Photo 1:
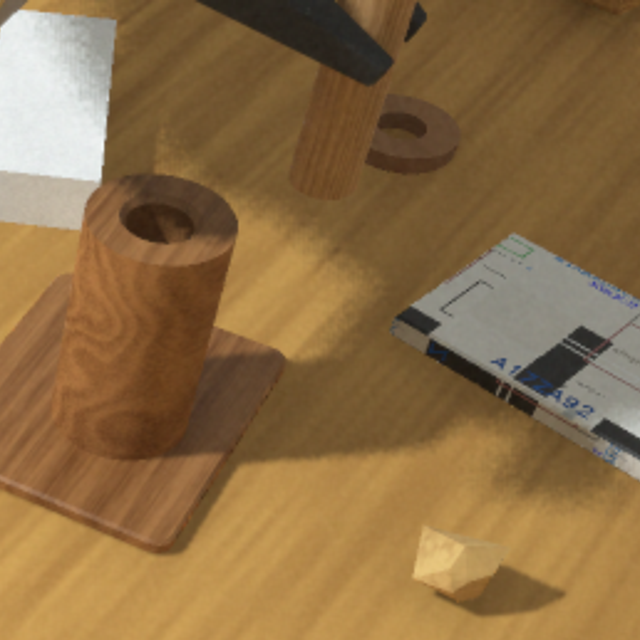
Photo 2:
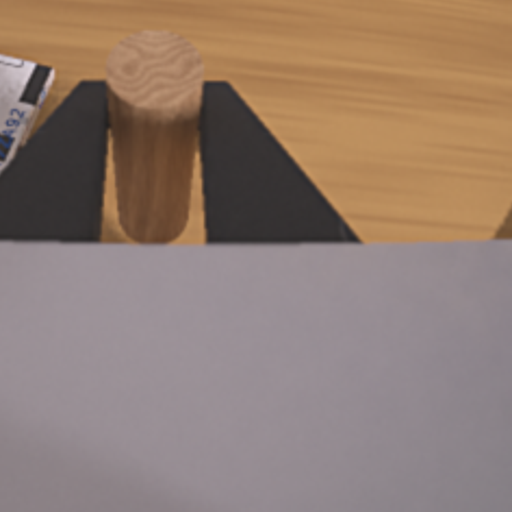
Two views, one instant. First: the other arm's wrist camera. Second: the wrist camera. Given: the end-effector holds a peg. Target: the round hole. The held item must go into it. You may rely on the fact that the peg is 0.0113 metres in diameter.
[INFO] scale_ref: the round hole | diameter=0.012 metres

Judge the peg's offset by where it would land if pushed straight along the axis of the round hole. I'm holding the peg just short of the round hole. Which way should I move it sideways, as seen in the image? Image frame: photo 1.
Left.

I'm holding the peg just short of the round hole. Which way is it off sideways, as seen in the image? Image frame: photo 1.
Right.

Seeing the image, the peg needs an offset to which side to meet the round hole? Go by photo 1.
The left
